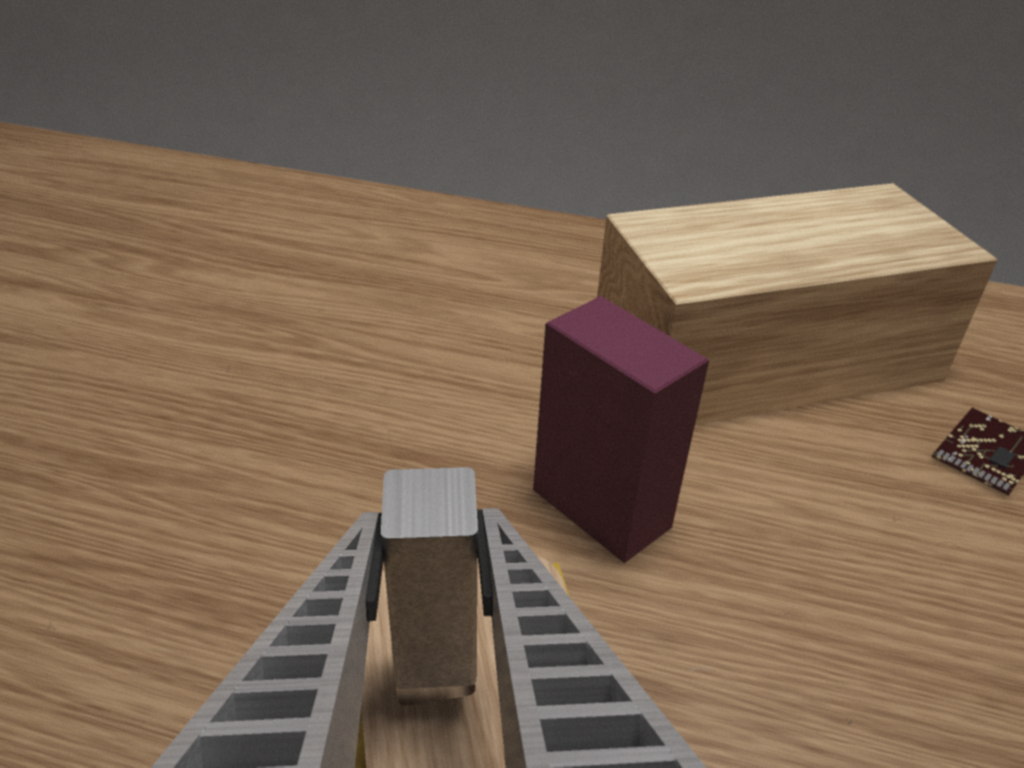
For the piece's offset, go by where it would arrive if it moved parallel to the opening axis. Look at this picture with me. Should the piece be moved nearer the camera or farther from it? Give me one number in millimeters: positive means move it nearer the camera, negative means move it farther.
-5.1 mm
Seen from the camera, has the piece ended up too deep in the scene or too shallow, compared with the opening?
Too shallow
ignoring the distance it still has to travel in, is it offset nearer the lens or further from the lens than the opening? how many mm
nearer the lens, 5.1 mm
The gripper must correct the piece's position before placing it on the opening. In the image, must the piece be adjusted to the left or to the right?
To the left
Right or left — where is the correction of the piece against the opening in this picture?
Left
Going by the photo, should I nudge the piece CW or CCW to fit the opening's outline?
Nudge it 8° CCW.
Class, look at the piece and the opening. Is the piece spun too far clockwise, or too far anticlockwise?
clockwise
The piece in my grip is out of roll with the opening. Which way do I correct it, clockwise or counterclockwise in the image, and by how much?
Counterclockwise, by 8°.
